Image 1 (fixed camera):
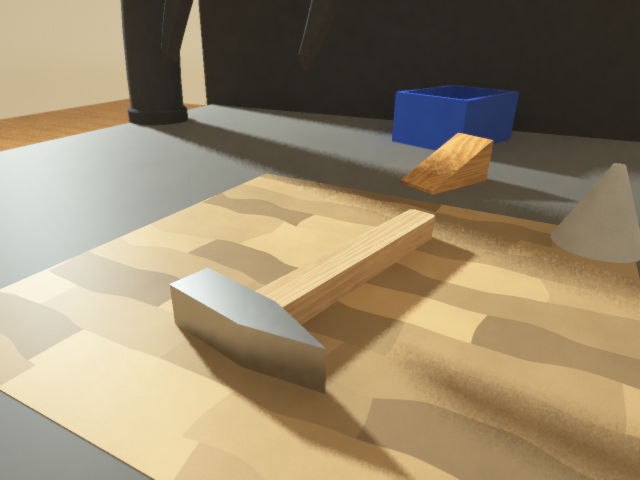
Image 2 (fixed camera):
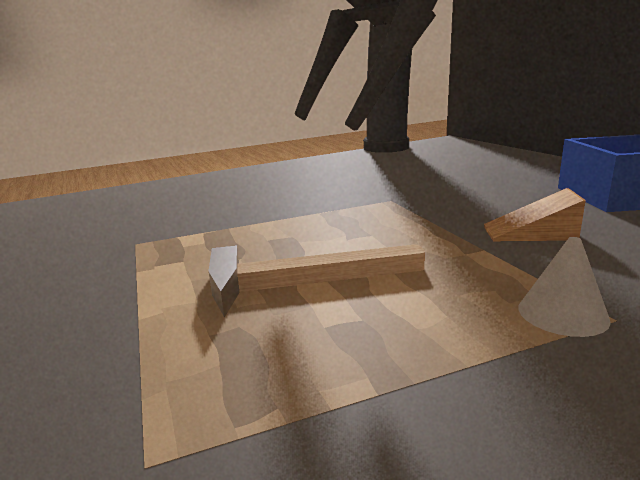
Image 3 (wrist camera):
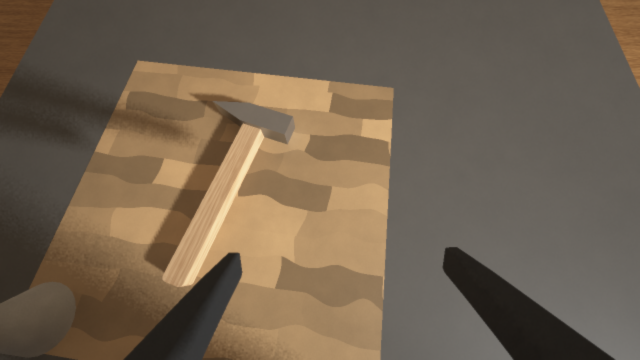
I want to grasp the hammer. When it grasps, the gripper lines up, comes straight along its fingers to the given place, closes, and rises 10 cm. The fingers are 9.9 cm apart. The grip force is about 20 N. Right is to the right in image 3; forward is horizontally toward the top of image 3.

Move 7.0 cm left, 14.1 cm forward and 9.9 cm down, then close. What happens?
It's held firmly, and lifts cleanly.

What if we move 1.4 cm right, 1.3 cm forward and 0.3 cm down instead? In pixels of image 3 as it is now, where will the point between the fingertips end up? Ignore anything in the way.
[369, 233]

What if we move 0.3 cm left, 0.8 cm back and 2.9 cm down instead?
[333, 275]
